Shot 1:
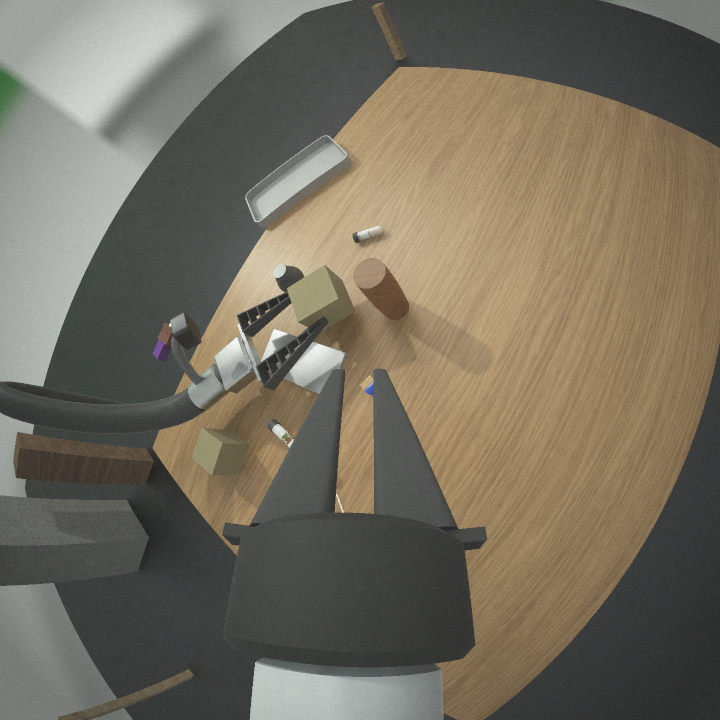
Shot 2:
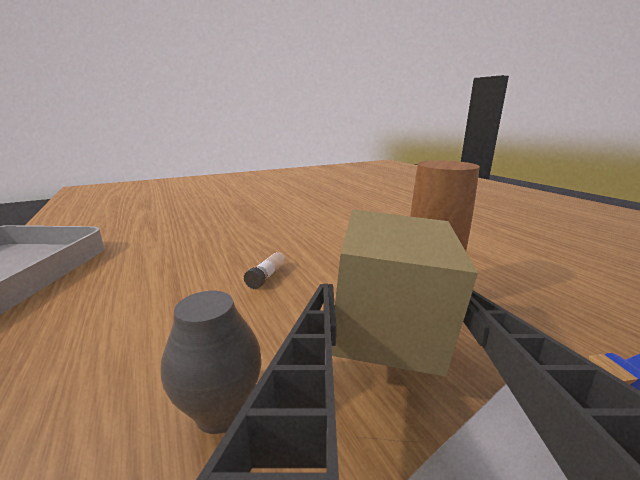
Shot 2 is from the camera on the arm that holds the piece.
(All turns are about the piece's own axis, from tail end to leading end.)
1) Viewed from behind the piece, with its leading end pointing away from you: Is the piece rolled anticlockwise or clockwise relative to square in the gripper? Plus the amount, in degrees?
clockwise, 4.4°
